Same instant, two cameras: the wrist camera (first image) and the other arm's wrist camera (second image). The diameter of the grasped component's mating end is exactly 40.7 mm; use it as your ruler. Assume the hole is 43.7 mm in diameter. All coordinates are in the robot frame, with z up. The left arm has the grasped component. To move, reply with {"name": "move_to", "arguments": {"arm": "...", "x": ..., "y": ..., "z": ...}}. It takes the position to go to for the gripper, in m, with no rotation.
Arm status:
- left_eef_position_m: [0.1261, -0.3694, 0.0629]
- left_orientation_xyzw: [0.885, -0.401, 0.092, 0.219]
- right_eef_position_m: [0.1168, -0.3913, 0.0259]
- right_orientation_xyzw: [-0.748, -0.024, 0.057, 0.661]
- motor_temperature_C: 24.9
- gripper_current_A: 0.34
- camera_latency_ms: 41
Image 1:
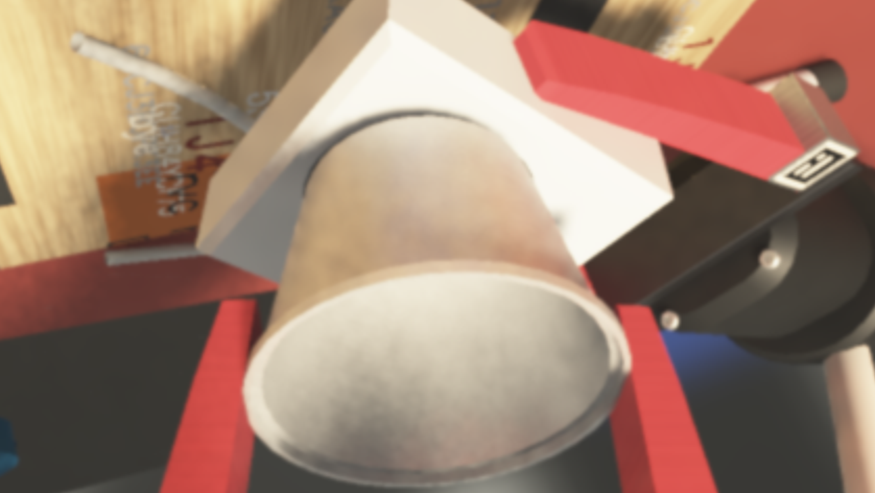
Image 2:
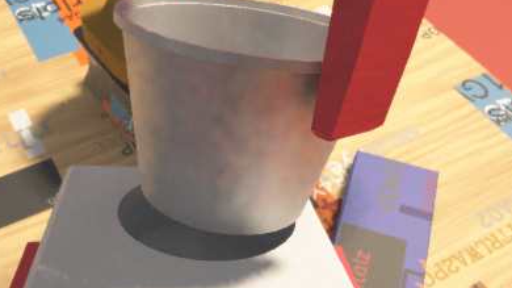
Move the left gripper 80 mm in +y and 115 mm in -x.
{"name": "move_to", "arguments": {"arm": "left", "x": 0.0111, "y": -0.2894, "z": 0.0629}}
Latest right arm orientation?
[-0.748, -0.024, 0.057, 0.661]
